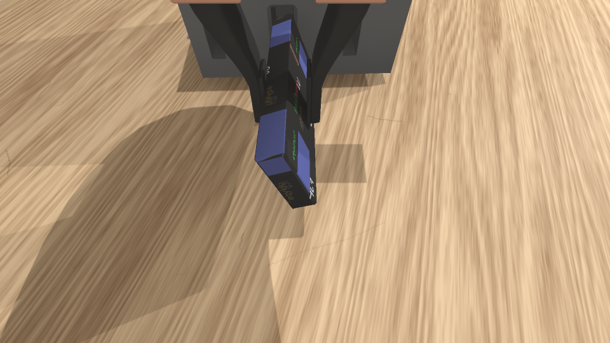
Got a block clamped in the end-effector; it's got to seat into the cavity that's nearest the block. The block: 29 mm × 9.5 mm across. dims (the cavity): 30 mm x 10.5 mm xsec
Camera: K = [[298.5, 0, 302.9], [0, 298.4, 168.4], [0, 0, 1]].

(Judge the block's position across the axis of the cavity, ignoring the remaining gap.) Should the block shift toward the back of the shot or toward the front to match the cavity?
Toward the front
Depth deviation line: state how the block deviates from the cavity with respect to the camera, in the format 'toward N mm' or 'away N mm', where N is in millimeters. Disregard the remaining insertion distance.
away 0.9 mm
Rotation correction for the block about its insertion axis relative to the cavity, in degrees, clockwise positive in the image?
+20
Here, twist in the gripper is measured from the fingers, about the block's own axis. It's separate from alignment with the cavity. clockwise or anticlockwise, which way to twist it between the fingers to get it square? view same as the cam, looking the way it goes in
clockwise
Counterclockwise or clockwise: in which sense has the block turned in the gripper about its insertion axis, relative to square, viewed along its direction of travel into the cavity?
Counterclockwise
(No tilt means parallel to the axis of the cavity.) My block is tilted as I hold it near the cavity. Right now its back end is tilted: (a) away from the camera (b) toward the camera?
b
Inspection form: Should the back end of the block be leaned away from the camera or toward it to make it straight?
The back end should be leaned 4° away from the camera.
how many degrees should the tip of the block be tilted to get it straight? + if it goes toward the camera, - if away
+4°
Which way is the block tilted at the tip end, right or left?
Right
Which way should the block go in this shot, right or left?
It should go left.
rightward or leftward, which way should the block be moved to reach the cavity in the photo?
leftward
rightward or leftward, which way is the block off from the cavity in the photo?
rightward
